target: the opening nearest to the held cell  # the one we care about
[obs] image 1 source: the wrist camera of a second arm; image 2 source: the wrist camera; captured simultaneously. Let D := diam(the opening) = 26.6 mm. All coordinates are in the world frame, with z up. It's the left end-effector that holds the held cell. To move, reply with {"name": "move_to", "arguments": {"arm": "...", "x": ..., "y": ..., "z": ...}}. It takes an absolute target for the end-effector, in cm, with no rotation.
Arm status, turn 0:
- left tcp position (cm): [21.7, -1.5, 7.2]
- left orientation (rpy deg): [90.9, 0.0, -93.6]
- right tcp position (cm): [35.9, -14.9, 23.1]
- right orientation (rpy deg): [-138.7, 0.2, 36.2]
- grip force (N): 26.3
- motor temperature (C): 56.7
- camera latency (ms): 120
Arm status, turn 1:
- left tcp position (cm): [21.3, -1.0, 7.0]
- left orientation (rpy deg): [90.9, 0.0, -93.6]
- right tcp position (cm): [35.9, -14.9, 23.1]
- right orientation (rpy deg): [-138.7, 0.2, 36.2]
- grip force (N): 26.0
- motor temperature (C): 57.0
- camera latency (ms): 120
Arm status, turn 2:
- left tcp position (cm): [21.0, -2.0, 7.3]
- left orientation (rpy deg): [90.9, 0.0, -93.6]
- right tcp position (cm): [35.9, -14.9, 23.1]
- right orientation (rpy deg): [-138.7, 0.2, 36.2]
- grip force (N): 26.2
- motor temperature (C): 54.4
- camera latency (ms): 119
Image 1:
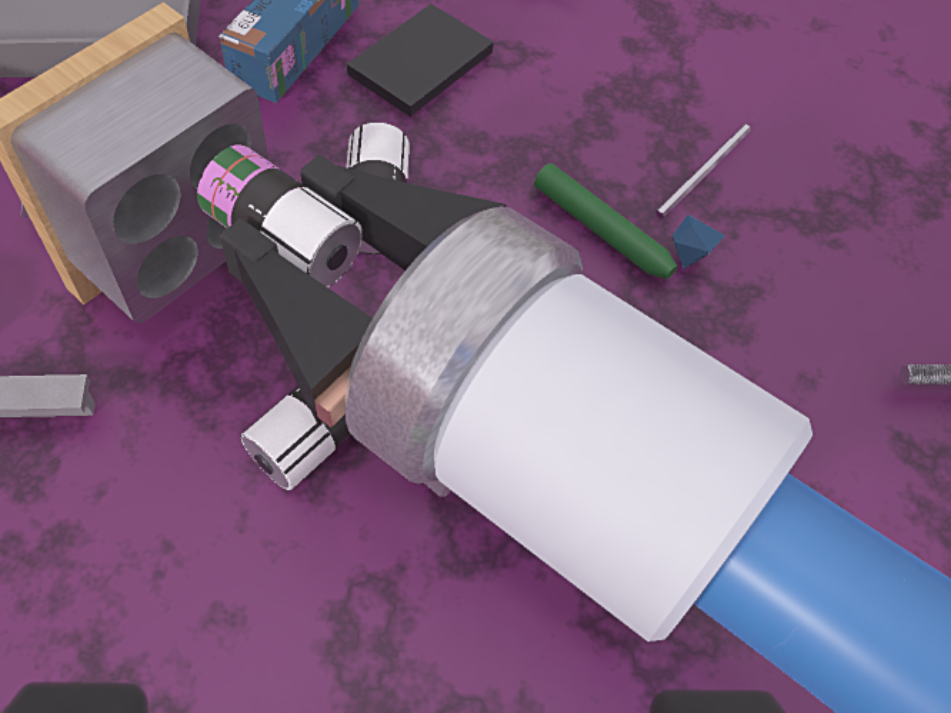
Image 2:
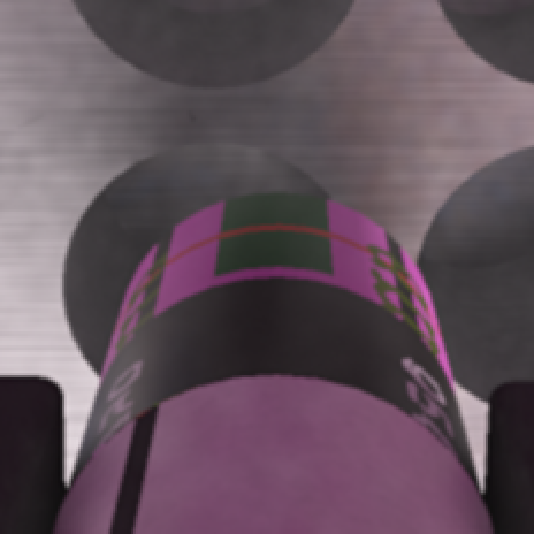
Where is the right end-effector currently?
[35.9, -14.9, 23.1]
